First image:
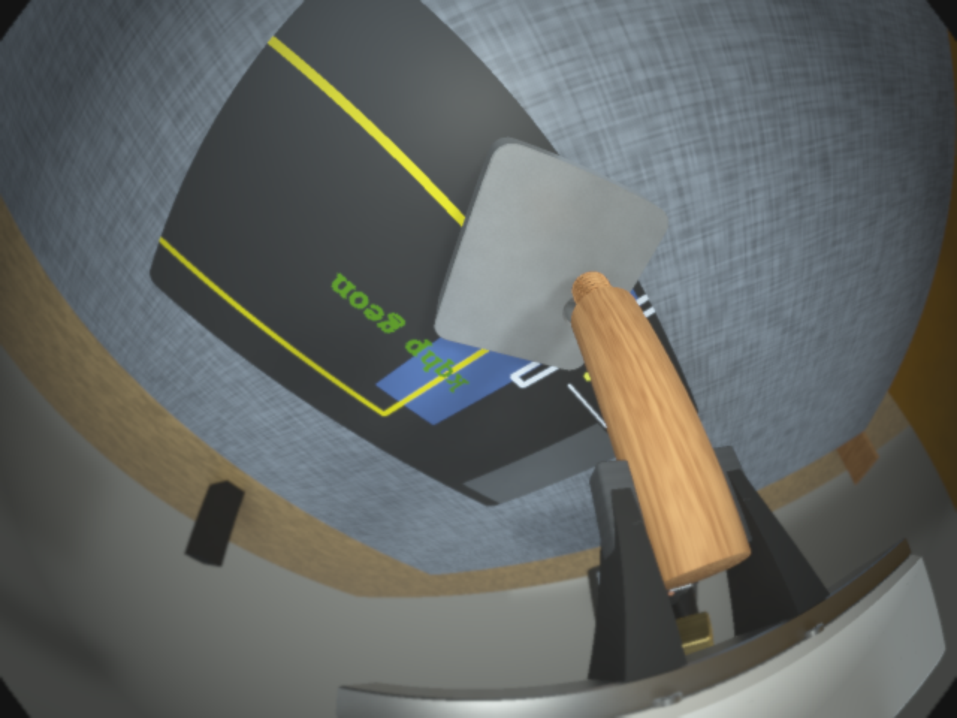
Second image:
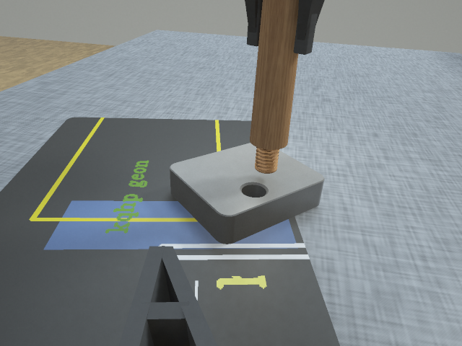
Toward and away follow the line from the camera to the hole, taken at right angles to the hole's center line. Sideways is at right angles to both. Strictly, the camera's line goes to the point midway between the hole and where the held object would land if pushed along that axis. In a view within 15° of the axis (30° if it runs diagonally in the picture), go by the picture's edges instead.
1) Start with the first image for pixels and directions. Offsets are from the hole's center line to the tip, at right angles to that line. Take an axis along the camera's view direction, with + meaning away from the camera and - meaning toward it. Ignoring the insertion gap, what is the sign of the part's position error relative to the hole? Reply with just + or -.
-

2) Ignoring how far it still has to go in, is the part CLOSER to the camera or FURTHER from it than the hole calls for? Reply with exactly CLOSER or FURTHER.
CLOSER

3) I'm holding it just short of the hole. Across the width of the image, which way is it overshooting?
To the right.

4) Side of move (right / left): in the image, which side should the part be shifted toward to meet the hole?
Left
